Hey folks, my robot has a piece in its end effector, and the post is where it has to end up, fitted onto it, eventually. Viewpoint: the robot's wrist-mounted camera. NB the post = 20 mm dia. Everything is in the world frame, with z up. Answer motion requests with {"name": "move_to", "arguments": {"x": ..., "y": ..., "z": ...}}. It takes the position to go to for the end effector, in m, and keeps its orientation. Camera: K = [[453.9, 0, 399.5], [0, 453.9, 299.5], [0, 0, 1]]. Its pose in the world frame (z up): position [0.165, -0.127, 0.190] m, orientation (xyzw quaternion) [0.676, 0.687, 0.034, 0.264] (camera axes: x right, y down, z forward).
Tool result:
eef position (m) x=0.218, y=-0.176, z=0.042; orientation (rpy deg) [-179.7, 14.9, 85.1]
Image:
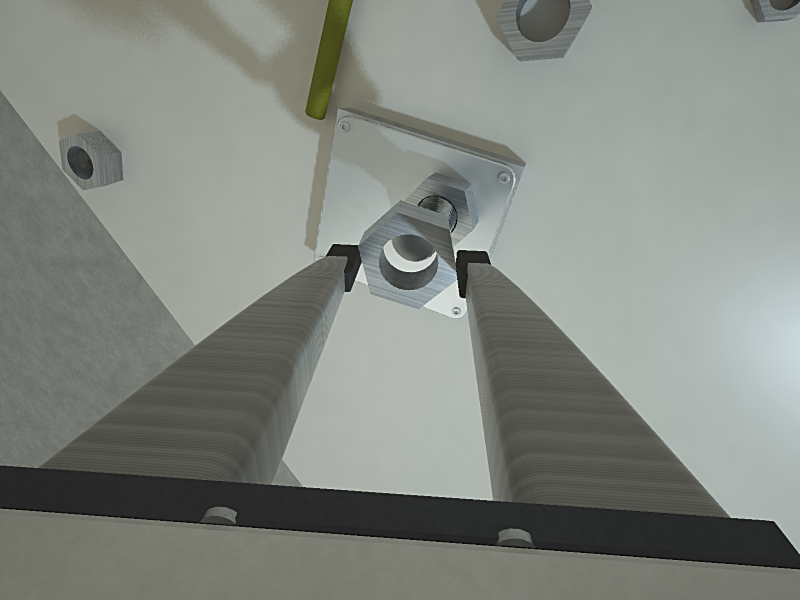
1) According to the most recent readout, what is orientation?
[-179.7, 14.9, 85.1]
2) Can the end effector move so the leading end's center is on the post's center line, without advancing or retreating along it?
{"name": "move_to", "arguments": {"x": 0.218, "y": -0.178, "z": 0.042}}
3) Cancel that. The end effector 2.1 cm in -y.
{"name": "move_to", "arguments": {"x": 0.218, "y": -0.197, "z": 0.042}}
